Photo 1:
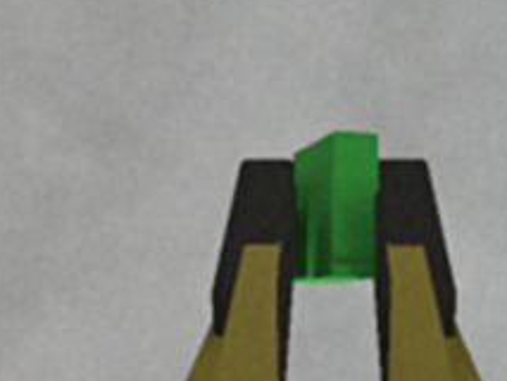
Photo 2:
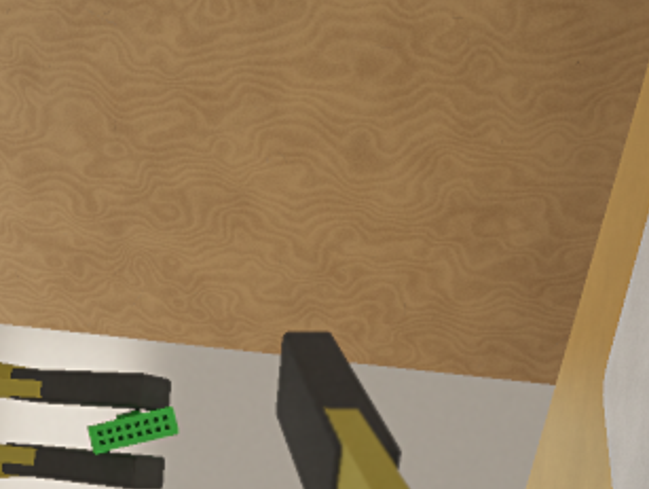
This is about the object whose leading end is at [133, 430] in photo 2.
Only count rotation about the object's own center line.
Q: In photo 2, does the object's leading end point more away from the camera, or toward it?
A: Toward

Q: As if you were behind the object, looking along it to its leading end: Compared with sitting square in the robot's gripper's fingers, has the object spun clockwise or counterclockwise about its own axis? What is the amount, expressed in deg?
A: Clockwise, 18°

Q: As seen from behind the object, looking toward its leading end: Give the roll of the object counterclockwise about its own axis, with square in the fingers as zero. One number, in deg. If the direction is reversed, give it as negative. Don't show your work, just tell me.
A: -18
